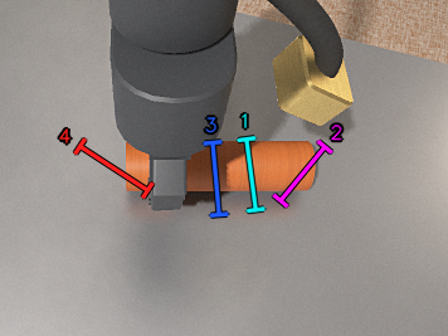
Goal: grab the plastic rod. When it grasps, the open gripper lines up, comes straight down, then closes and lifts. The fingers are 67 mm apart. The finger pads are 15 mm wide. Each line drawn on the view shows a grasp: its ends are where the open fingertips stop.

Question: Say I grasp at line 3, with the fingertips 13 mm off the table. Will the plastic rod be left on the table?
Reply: No
